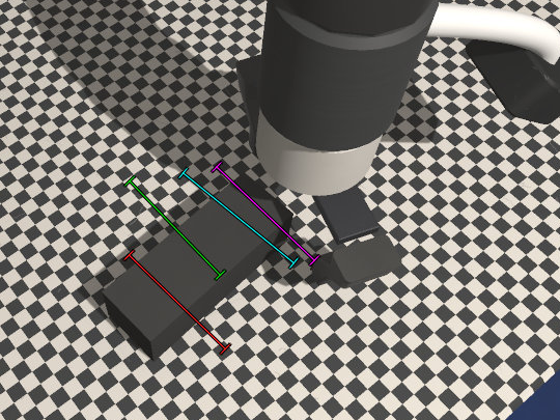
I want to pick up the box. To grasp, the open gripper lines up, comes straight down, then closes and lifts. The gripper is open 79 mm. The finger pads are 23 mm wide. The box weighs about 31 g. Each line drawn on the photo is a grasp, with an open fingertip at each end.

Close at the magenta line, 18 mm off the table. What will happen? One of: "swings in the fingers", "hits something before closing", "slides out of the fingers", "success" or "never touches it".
success
